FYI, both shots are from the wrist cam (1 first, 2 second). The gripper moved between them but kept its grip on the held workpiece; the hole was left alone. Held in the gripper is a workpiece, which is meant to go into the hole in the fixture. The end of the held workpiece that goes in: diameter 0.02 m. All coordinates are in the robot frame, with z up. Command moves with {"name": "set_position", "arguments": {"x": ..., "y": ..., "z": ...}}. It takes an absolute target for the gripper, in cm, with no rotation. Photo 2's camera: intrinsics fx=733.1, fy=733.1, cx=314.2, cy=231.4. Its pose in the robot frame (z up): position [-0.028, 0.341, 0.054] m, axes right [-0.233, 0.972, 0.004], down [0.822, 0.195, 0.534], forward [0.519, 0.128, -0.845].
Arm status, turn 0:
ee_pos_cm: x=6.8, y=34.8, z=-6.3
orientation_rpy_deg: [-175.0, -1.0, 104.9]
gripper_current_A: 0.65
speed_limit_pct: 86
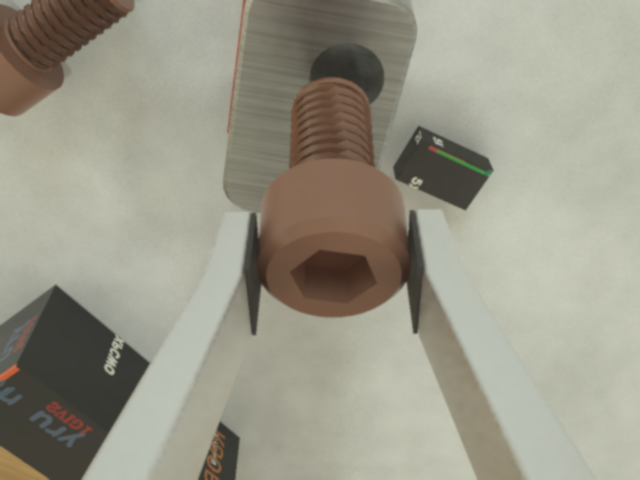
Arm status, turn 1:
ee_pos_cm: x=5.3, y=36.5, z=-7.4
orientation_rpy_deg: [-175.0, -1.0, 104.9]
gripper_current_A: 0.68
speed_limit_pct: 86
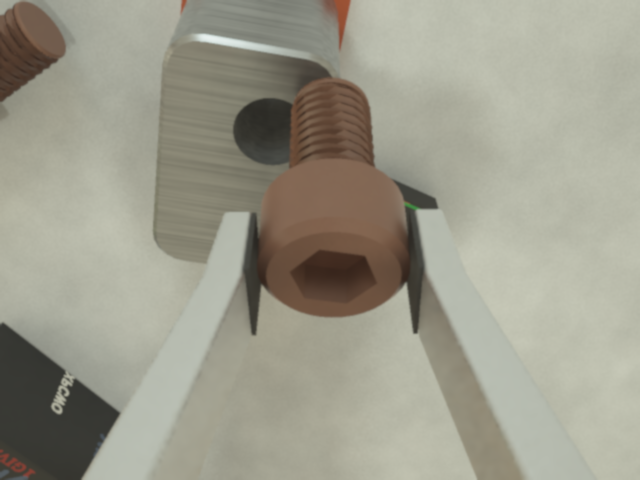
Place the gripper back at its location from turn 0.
{"name": "set_position", "arguments": {"x": 6.8, "y": 34.8, "z": -6.3}}
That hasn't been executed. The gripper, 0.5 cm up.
{"name": "set_position", "arguments": {"x": 5.3, "y": 36.5, "z": -6.9}}
